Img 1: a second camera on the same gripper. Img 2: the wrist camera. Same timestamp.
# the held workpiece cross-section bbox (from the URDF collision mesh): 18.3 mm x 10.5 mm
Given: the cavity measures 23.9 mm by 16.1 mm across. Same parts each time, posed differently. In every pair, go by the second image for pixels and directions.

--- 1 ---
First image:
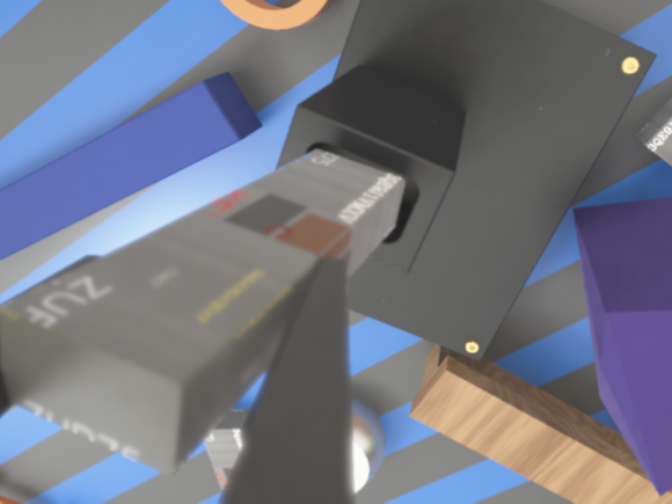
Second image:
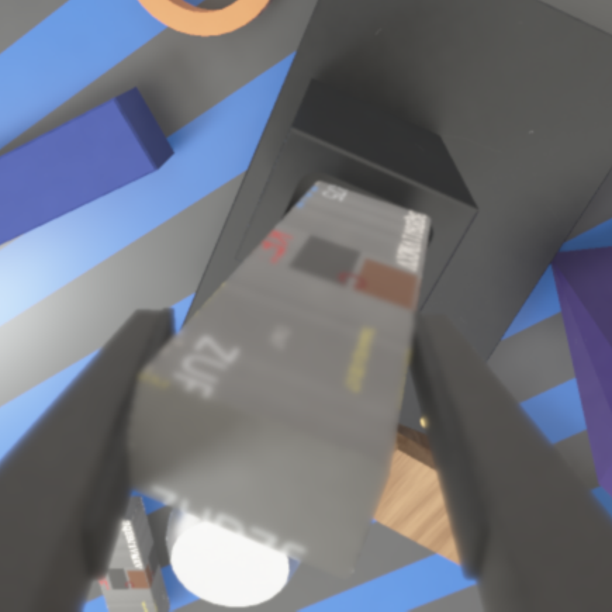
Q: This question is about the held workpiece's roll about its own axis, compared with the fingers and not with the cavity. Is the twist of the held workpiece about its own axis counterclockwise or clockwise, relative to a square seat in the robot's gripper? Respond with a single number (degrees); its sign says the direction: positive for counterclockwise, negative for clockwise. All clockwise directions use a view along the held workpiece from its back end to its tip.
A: -13.2
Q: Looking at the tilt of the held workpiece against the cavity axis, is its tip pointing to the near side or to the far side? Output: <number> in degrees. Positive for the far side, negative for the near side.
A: 4.6
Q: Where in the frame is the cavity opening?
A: (353, 236)
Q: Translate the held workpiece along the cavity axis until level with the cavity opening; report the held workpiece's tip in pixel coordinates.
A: (363, 216)
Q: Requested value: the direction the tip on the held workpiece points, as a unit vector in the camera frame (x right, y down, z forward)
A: [0.23, -0.26, 0.94]
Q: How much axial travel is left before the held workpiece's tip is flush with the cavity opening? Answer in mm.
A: 5 mm

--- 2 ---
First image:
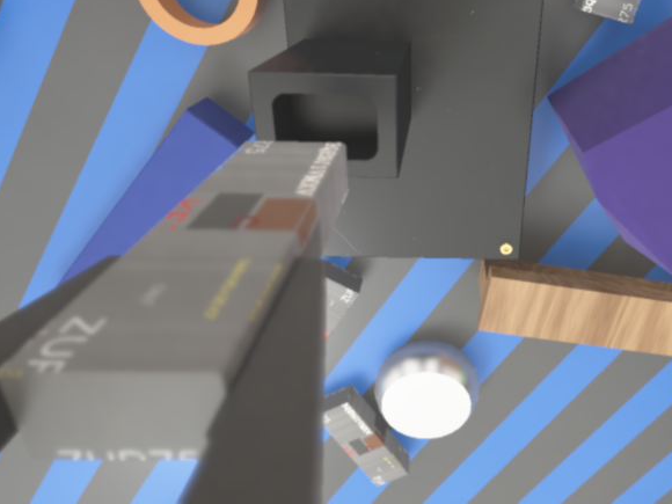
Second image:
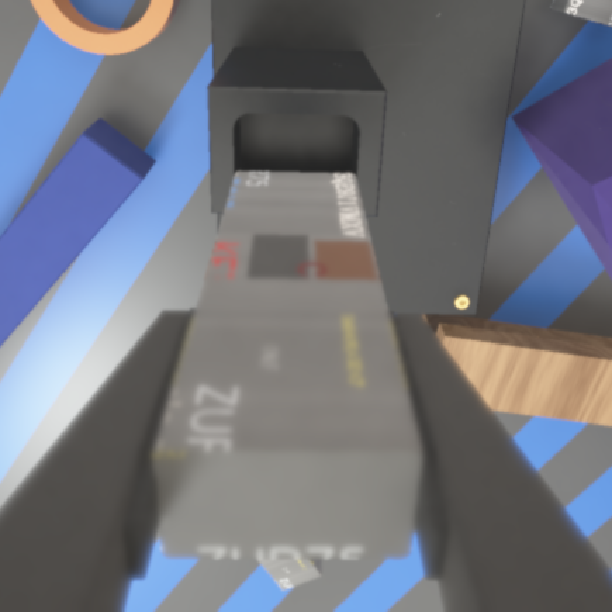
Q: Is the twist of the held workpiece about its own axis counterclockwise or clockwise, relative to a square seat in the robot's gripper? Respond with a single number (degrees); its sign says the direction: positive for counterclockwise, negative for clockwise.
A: 0.0
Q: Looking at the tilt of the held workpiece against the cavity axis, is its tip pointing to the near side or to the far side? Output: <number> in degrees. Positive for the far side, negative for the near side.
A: 0.0
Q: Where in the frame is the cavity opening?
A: (296, 155)
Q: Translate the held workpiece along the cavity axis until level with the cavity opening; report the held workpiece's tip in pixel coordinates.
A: (296, 155)
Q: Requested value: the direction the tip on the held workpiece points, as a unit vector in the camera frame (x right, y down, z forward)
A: [-0.02, -0.37, 0.93]
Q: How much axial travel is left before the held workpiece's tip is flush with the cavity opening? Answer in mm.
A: 24 mm

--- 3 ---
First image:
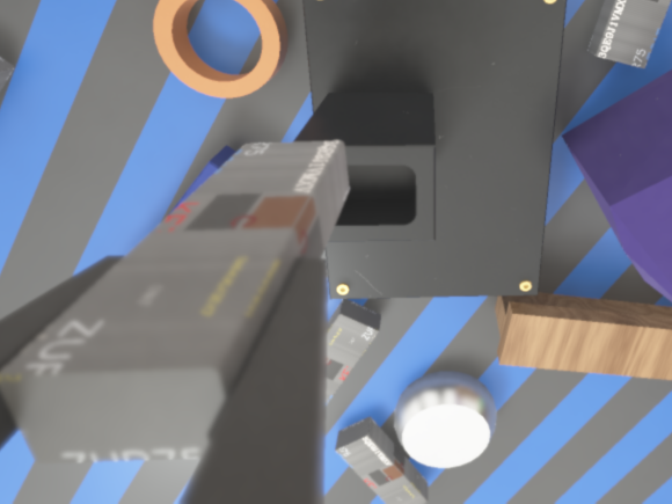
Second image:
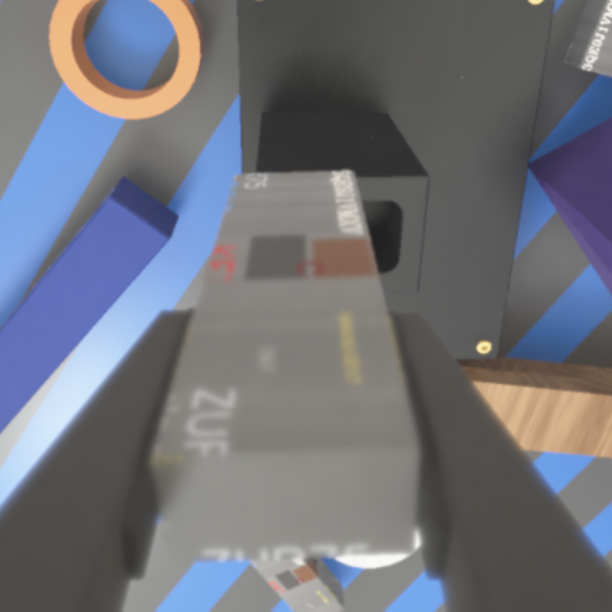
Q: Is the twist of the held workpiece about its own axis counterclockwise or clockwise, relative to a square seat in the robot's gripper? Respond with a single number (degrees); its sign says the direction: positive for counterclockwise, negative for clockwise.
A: 3.2
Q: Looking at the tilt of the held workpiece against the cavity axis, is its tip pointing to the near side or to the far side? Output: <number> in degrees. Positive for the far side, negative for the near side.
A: 0.3
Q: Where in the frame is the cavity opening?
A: (341, 238)
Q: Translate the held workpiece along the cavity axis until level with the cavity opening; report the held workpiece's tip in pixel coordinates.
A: (292, 161)
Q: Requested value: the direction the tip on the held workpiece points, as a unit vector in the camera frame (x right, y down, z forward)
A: [-0.02, -0.37, 0.93]
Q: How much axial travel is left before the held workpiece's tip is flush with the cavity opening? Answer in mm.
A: 20 mm

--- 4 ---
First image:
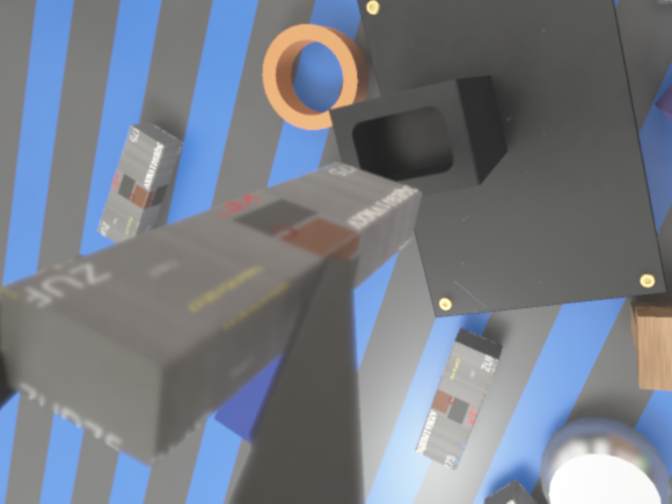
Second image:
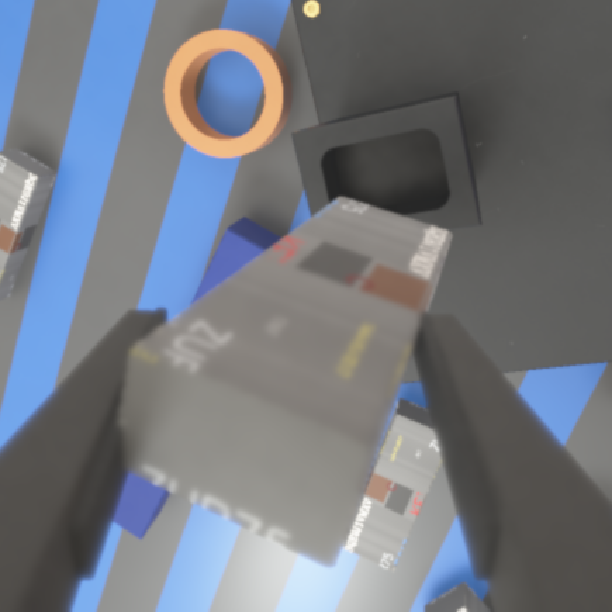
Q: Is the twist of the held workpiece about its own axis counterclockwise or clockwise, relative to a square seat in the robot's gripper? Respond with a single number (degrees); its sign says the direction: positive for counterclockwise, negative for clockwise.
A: -12.3
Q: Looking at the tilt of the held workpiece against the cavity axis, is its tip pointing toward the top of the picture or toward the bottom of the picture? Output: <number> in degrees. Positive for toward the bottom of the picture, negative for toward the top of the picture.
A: -1.0
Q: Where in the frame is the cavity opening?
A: (384, 178)
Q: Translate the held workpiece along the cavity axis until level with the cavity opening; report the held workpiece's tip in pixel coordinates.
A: (401, 209)
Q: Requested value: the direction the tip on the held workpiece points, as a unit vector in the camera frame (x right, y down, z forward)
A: [0.31, -0.19, 0.93]
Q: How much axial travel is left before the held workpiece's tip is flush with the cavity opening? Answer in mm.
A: 27 mm

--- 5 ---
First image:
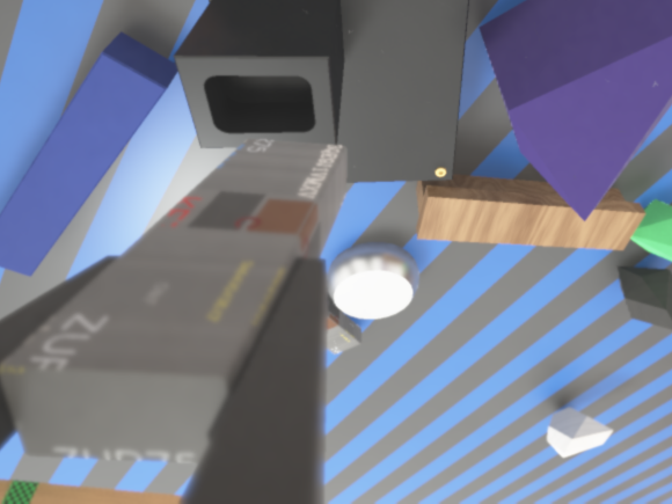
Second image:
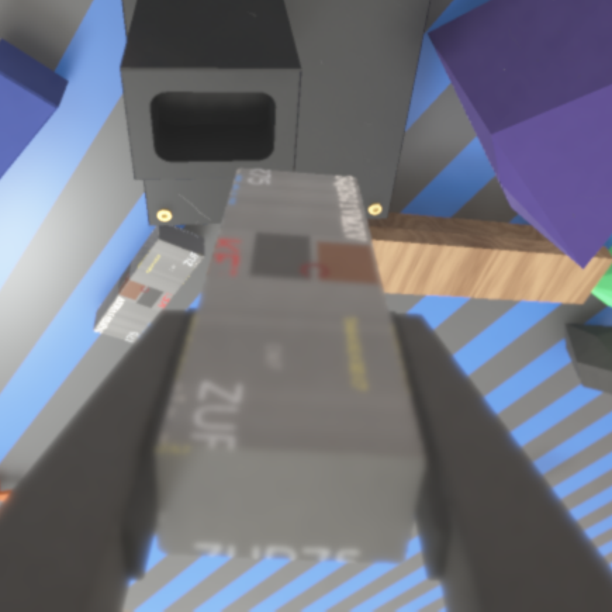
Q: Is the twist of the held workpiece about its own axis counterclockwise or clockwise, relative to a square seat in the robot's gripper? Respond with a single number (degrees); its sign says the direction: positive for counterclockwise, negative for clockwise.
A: -3.3
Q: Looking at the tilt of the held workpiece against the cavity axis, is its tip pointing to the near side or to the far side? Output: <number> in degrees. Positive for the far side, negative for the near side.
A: 16.5
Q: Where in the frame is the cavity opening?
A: (214, 128)
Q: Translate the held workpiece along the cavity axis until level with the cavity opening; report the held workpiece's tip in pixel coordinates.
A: (277, 104)
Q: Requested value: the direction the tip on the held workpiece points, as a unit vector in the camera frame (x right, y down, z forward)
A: [-0.02, -0.37, 0.93]
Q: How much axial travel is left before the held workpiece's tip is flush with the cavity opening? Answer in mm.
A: 31 mm
